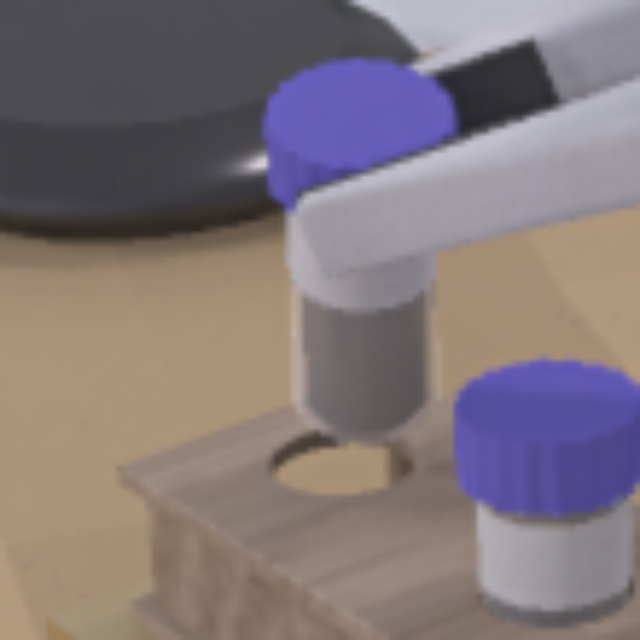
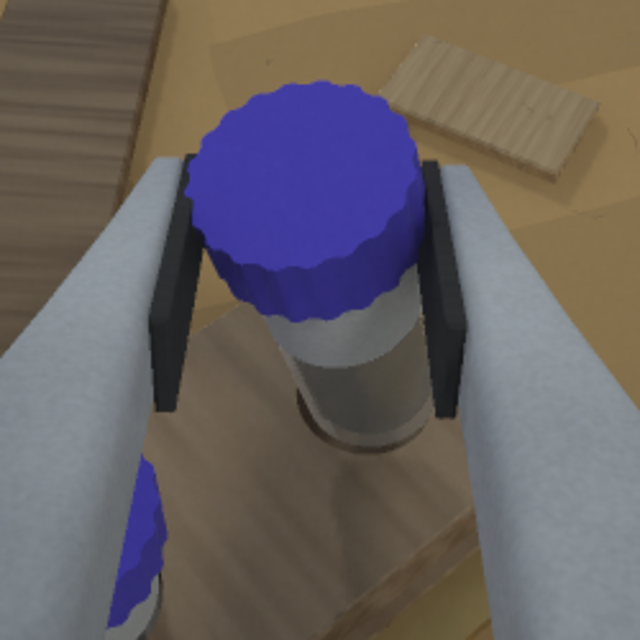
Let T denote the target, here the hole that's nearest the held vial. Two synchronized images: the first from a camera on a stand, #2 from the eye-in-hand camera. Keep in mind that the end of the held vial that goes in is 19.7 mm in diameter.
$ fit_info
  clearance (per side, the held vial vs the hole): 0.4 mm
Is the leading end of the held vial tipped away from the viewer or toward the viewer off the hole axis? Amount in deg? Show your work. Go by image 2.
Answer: Leading end at (375,384)
30 mm back along its center line: (334,268)
If it were straight, that would be at (390,254)
The difference has a component of 16.8 px toward the viewer
At about 6.79 px/mm, that's 16.8 / 6.79 = 2.5 mm
Its top leans asin(2.5 / 30) = 5° that way, so its leading end points away from the viewer
So: away, 5 degrees
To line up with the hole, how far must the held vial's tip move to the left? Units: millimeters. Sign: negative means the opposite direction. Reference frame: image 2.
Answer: 1.3
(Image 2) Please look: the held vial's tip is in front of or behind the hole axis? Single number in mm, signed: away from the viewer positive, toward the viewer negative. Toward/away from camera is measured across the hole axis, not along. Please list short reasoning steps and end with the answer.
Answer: Image 2: leading end at (375,384), hole at (365,392)
Image 1: leading end at (366,403), hole at (343,460)
Let g be the gap along the axis, d the offset away from image 2's camera, and s the offset to the right in image 2
s ≈ 1.3 mm
In image 2 it looks 1.3 mm out along the axis: 0.5 g + 0.86 d - 0.01 s = 1.3
In image 1 it looks 7.6 mm out along the axis: 0.89 g + 0.11 d + 0.44 s = 7.6
Solving: g = 8.3 mm, d = -3.3 mm
So: -3.3
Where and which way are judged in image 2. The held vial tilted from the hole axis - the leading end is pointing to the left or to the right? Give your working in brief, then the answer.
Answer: Leading end at (375,384)
30 mm back along its center line: (334,268)
If it were straight, that would be at (390,254)
The difference has a component of 54.7 px to the left
At about 8.5 px/mm, that's 54.7 / 8.5 = 6.4 mm
Its top leans asin(6.4 / 30) = 12° that way, so its leading end points to the right
So: right
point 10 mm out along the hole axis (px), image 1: (339,395)
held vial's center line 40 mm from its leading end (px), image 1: (361,169)
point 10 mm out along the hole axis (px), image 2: (369,356)
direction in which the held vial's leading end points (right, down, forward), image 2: [0.19, 0.55, 0.82]
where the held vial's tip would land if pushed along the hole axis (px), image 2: (371,413)
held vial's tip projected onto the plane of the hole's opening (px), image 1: (369,457)
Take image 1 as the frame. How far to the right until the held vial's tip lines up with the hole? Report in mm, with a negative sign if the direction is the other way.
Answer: -3.6
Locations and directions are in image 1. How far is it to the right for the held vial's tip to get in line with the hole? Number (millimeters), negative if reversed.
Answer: -3.6
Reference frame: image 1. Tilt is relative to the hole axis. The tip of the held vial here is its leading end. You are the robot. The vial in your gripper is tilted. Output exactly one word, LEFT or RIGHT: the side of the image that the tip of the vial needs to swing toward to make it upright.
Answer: RIGHT
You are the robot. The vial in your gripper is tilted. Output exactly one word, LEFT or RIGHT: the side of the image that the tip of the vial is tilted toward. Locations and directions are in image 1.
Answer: LEFT
